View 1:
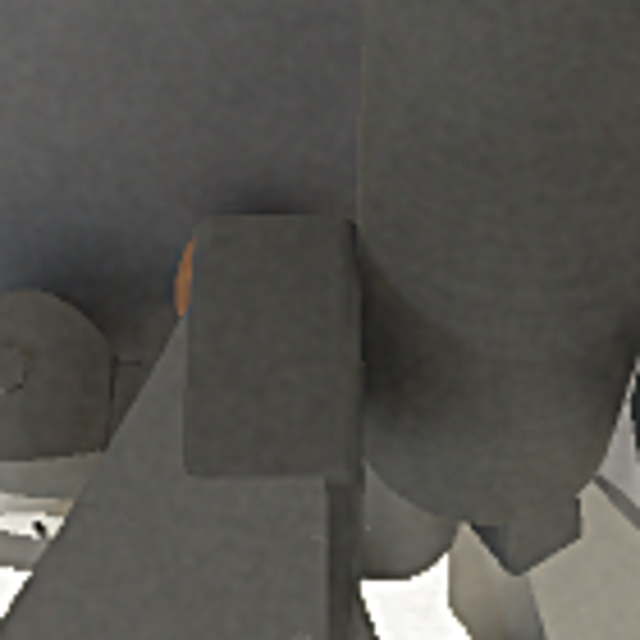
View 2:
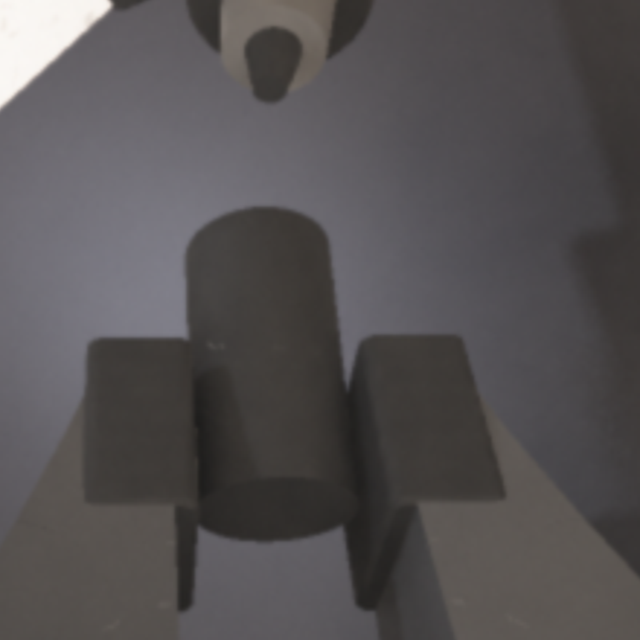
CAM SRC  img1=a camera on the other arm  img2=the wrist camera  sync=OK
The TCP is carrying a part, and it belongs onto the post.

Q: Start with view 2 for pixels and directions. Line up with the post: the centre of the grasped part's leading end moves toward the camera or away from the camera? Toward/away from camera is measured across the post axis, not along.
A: Toward
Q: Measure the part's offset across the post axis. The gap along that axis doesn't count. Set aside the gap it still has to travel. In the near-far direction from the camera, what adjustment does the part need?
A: Move it nearer the camera.
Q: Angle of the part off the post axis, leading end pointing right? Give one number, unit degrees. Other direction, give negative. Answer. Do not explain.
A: -7
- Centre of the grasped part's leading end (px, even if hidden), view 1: (363,379)
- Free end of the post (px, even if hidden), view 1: (466,494)
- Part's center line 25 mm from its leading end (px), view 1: (384,496)
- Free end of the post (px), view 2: (270,89)
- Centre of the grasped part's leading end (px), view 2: (256,253)
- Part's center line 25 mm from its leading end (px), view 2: (272,466)
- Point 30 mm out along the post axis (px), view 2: (244,361)
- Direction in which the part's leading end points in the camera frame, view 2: [-0.01, -0.90, 0.44]
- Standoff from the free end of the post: 5.9 mm
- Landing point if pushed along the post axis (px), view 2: (260,210)
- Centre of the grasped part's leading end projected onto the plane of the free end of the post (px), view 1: (365,341)
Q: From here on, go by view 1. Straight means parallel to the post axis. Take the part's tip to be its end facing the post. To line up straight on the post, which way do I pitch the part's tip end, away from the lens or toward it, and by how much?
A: Away from the lens, 5°
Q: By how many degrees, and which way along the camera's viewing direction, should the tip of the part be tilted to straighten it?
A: 5° away from the camera
